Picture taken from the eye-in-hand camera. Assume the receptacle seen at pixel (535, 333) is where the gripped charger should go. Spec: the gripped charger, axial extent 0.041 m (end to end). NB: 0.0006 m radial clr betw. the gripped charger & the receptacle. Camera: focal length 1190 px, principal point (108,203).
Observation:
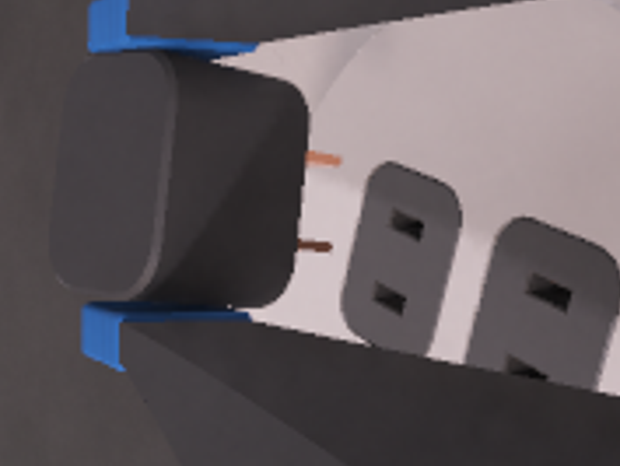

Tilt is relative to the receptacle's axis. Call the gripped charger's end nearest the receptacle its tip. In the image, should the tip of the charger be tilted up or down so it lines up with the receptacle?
up
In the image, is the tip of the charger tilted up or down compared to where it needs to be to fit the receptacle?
down
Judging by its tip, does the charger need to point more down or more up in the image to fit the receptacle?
up
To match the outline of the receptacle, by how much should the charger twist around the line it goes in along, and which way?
Clockwise, 15°.
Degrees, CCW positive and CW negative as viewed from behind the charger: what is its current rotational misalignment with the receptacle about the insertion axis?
15°
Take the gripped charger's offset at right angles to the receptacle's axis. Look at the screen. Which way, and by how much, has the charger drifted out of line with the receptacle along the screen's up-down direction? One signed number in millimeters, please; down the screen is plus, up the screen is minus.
-17.6 mm
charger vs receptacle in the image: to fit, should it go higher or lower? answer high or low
low
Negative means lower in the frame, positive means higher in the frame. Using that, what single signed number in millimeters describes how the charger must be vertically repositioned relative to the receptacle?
-17.6 mm
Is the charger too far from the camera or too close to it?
Too far from the camera, by 20.1 mm.
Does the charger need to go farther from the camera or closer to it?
Closer to the camera, by 20.1 mm.
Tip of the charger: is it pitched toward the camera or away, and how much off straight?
Away, 12°
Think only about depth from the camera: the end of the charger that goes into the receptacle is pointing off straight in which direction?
Away from the camera
